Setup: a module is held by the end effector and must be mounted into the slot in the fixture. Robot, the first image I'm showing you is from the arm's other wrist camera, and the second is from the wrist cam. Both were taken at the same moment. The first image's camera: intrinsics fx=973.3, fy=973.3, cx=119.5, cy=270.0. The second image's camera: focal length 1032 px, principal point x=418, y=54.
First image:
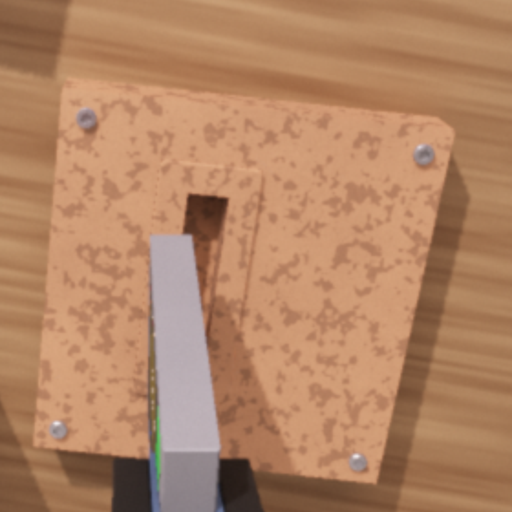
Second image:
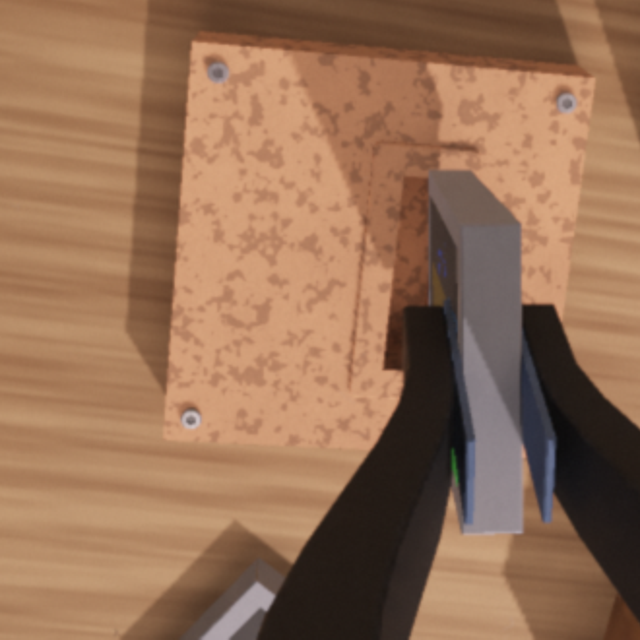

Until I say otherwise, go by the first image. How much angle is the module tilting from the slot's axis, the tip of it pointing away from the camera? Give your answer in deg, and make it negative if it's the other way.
-10.0

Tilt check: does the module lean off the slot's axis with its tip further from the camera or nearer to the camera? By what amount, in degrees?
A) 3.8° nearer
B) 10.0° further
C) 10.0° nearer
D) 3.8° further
C

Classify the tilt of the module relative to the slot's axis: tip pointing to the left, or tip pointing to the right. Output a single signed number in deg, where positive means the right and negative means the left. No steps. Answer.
-1.3

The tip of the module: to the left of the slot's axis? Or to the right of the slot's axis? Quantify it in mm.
left, 6.3 mm

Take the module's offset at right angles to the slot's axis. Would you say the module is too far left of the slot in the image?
Yes

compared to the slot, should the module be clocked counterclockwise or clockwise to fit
clockwise

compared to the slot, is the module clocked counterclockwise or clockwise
counterclockwise

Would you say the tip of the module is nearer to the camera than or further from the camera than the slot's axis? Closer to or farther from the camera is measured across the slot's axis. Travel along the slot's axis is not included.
further

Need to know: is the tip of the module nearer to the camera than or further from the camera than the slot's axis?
further
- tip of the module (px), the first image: x=168, y=322
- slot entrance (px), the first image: x=195, y=287
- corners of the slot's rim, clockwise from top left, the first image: x=187, y=192, x=229, y=197, x=203, y=376, x=164, y=372
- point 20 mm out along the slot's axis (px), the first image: x=199, y=324
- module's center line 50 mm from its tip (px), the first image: x=181, y=487
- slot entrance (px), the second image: x=414, y=275
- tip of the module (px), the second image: x=449, y=275
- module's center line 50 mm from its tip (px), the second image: x=478, y=347
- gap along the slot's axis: 9.9 mm
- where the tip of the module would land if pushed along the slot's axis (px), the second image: x=443, y=256
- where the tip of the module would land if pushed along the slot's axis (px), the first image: x=167, y=304

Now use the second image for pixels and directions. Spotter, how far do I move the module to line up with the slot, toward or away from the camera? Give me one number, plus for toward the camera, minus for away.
-2.2 mm

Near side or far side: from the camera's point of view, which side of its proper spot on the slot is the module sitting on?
Near side

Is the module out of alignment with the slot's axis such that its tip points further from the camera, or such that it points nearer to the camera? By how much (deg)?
further, 10.0°

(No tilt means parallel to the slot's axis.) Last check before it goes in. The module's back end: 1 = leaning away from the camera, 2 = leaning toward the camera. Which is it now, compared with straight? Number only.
2
